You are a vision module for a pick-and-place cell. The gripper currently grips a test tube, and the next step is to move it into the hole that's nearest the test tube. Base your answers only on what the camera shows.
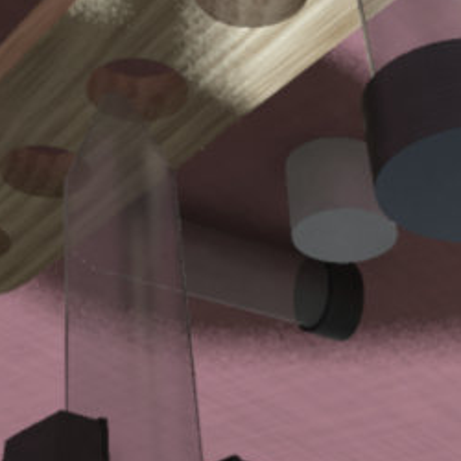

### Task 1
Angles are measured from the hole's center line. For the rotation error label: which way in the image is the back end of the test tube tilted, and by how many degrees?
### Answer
Right, 6°
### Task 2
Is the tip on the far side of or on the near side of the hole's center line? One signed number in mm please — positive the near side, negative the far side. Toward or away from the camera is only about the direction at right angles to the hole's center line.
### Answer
2.6
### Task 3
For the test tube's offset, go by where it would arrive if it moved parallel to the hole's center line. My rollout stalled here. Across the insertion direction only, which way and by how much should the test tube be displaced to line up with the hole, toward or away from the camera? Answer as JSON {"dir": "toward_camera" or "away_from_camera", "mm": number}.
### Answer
{"dir": "away_from_camera", "mm": 2.6}
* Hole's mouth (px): (137, 90)
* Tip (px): (115, 98)
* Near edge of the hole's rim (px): (139, 58)
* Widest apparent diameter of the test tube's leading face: 26 px
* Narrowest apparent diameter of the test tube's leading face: 15 px
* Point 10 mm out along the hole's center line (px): (134, 154)
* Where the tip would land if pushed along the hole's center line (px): (116, 78)
